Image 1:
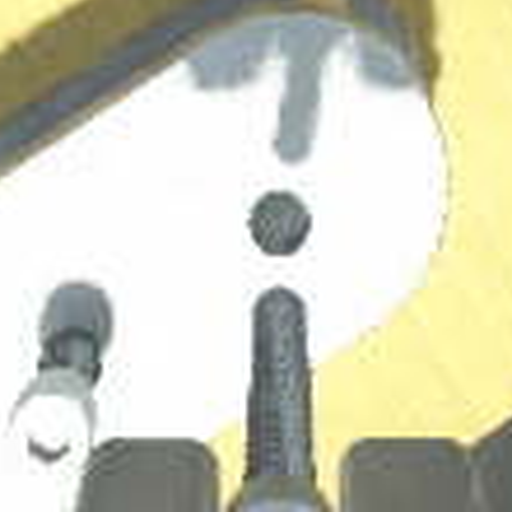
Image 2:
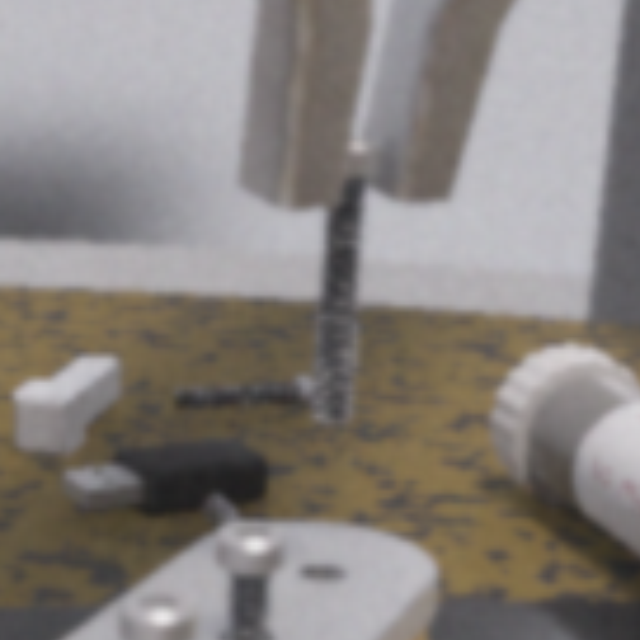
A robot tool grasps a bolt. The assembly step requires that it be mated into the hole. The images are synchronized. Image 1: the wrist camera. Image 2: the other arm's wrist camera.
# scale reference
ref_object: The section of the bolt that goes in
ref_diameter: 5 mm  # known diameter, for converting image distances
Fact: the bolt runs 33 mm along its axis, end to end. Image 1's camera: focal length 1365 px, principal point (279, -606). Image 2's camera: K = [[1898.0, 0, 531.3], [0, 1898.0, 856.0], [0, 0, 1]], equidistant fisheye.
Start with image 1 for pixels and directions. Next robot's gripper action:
It's lined up and straight, so push it straight in.

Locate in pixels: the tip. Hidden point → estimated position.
(279, 314)

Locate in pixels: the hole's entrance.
(279, 223)

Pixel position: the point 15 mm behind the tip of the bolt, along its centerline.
(279, 412)

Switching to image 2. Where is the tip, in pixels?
(330, 418)

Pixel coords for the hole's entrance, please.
(322, 572)

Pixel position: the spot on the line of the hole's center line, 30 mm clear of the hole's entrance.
(339, 330)

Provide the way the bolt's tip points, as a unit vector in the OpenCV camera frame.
[-0.10, 0.88, 0.47]

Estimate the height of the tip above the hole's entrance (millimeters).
19.2

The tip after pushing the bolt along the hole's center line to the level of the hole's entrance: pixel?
(320, 571)

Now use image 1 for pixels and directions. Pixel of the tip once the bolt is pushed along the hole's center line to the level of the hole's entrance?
(279, 218)
